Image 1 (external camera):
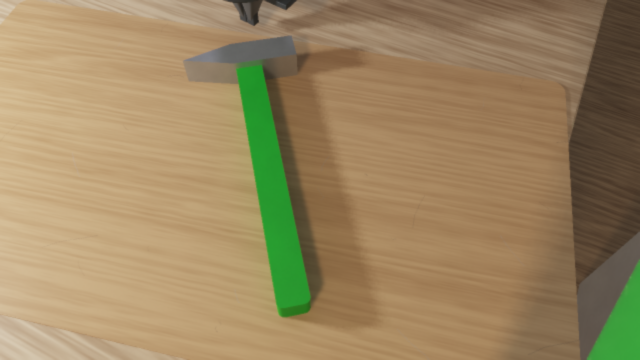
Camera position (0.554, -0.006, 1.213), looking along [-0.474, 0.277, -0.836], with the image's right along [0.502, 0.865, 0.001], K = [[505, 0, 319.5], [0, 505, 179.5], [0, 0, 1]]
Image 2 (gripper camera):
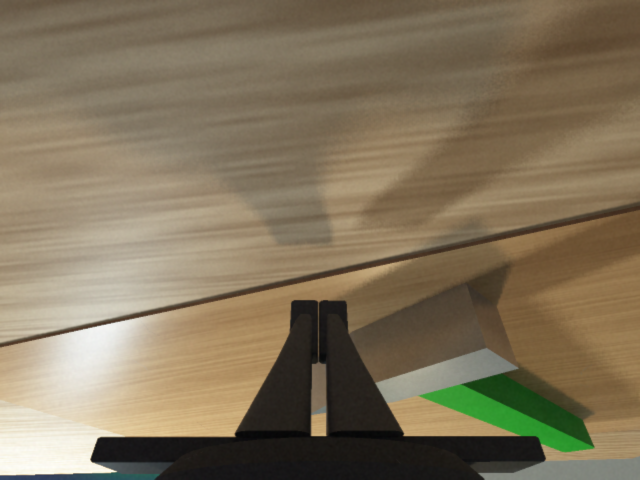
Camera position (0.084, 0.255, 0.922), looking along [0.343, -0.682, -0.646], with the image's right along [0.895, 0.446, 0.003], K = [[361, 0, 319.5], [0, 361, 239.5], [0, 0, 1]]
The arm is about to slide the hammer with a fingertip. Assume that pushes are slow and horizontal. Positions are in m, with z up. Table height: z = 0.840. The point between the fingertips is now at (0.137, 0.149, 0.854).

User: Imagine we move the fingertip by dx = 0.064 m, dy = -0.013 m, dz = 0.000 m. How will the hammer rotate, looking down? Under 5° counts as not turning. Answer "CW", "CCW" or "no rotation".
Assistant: CW

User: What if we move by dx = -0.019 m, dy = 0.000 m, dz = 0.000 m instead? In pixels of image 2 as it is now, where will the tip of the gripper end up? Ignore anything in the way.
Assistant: (270, 293)
